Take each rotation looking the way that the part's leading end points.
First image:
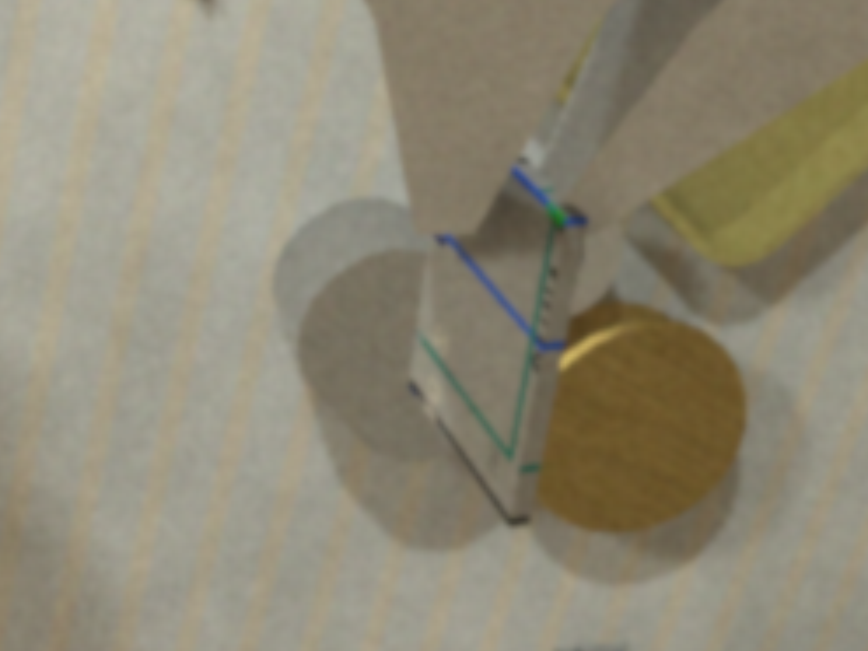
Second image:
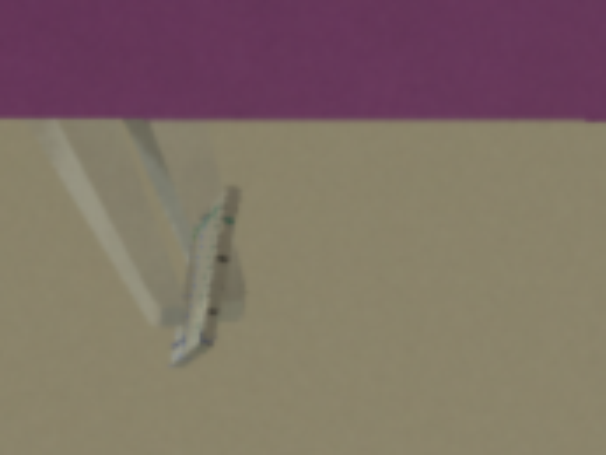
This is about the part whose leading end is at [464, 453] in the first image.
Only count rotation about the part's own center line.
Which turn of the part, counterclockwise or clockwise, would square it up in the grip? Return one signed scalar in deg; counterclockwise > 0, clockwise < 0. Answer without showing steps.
-18.7
